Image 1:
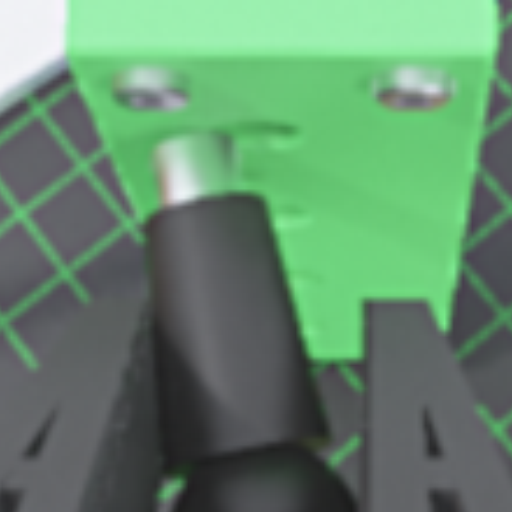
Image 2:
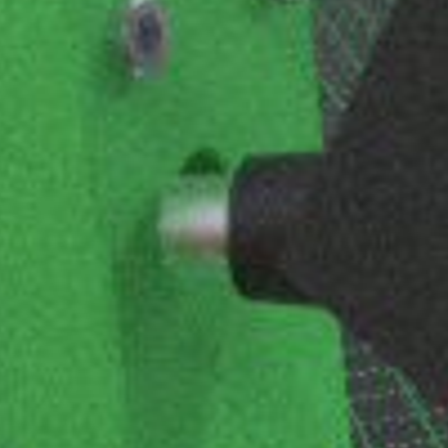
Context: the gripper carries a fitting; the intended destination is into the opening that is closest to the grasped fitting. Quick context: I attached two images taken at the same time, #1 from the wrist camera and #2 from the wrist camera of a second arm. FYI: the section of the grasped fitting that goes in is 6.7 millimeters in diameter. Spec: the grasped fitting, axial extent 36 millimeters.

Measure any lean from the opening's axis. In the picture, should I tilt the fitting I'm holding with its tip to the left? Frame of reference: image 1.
No

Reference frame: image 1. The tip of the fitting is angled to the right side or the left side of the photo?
It is angled to the left side.

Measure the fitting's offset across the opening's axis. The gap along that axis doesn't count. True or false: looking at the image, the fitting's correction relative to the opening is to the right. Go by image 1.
True
